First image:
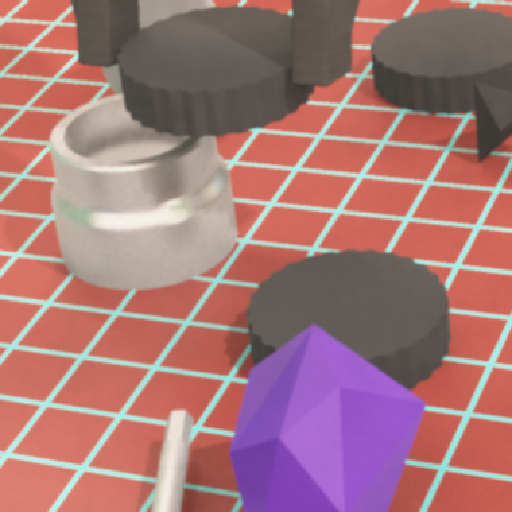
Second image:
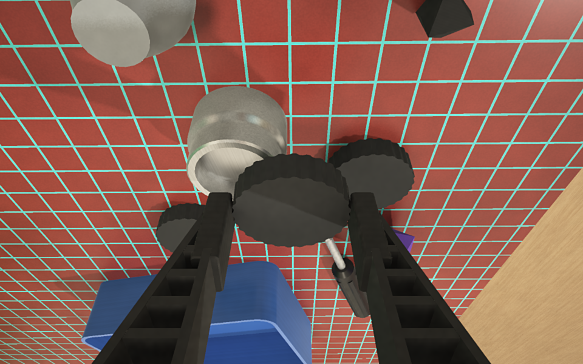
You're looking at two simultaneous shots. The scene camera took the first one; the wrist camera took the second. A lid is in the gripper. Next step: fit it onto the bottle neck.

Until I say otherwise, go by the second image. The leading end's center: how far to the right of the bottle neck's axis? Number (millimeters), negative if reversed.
23

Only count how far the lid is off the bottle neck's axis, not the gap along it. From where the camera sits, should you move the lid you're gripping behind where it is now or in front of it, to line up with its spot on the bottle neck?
Behind

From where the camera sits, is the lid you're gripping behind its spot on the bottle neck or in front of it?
In front

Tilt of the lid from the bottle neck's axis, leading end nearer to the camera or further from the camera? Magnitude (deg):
0 degrees
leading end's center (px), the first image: (220, 91)
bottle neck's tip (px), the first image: (130, 127)
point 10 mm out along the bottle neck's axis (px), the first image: (124, 89)
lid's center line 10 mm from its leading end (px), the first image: (214, 51)
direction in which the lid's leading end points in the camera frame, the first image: [0.09, 0.82, 0.56]
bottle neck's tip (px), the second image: (234, 175)
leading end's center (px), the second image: (291, 193)
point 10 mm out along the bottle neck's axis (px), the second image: (231, 194)
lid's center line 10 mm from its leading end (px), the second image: (291, 213)
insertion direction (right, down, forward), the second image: [0.00, -0.76, 0.65]
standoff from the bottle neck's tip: 11 mm
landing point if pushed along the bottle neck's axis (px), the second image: (291, 172)
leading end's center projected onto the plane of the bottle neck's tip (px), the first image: (225, 133)

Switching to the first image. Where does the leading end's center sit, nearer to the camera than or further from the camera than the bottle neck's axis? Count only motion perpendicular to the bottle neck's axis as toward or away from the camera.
nearer

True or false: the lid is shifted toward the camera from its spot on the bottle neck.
True
